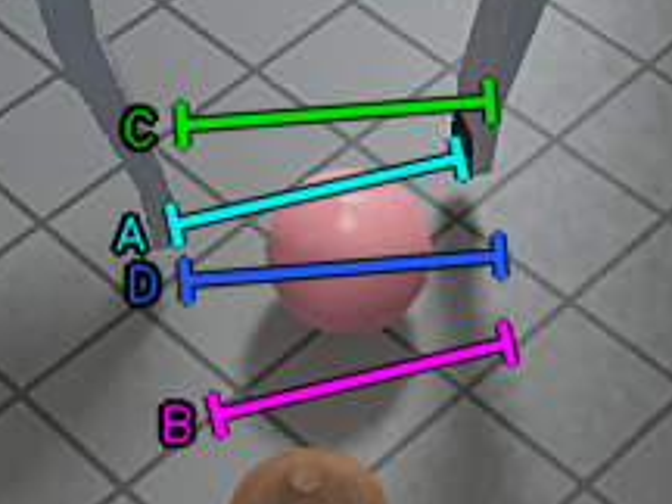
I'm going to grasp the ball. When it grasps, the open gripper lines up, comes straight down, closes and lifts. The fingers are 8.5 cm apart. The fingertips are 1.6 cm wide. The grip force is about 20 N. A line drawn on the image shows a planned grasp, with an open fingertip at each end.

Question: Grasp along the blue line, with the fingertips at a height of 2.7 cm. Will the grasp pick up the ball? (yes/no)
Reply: yes
